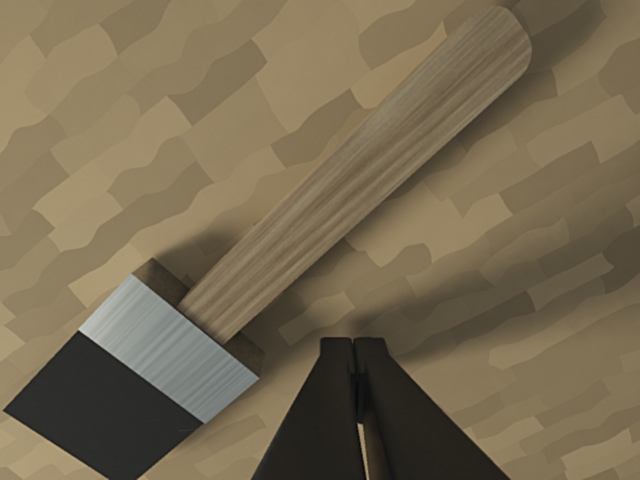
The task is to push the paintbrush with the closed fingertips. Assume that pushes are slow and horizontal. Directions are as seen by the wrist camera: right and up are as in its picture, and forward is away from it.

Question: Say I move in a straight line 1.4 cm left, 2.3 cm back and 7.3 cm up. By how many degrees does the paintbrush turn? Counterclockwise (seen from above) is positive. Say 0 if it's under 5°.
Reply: 23

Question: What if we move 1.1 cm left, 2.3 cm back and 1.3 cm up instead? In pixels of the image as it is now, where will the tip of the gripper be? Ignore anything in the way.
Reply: (319, 342)

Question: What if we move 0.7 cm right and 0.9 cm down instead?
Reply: (373, 388)
